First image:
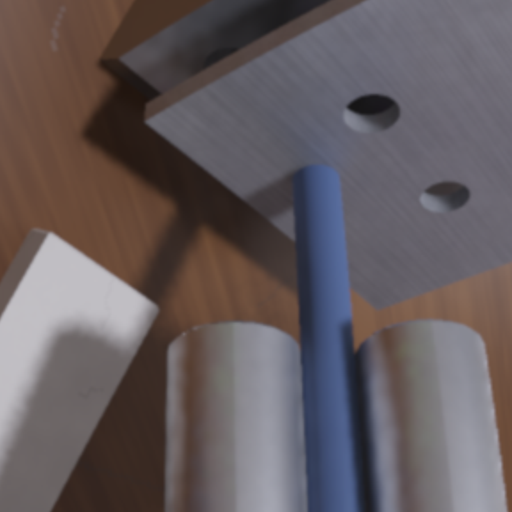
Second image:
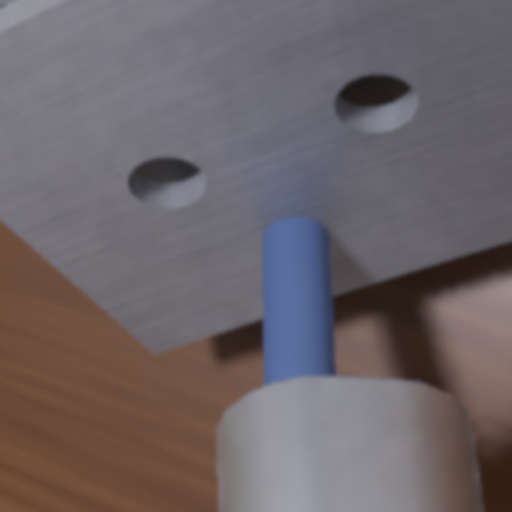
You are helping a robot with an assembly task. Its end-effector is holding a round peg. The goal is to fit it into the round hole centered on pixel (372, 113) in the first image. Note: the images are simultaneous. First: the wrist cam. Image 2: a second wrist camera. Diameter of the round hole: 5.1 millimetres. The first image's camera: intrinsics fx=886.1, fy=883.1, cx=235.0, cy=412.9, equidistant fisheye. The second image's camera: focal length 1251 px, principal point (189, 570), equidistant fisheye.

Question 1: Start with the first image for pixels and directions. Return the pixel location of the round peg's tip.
(315, 180)
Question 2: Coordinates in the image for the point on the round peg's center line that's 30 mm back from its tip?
(333, 466)
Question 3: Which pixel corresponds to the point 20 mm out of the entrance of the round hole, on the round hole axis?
(397, 299)
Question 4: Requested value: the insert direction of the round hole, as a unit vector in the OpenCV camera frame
[-0.01, -0.91, 0.42]
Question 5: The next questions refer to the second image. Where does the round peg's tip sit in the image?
(295, 238)
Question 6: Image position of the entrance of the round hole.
(167, 183)
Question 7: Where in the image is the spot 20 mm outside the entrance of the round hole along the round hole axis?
(161, 449)
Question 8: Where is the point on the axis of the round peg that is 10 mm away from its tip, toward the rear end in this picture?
(299, 359)
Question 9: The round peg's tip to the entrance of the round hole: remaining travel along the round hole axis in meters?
0.000 m
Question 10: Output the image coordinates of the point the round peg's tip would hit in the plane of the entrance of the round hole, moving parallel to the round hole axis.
(295, 236)
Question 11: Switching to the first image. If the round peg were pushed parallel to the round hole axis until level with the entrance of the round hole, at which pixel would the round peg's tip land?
(315, 178)
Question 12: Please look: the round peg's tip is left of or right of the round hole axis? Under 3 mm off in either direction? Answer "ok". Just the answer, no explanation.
left
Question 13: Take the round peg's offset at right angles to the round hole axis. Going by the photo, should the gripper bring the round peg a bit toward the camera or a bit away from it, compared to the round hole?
A bit toward the camera, 8 mm.
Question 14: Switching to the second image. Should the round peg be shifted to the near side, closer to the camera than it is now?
Yes
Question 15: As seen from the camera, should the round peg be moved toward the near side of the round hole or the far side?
near
